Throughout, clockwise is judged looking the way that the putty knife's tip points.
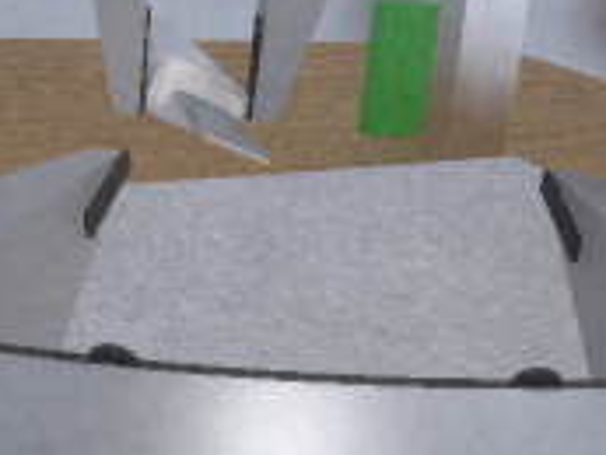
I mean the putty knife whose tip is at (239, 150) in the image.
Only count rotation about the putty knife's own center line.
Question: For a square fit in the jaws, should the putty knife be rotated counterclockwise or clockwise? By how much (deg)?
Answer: clockwise, 21 degrees
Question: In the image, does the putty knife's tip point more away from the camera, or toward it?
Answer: toward
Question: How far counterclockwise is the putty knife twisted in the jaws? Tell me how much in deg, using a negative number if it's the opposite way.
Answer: 21
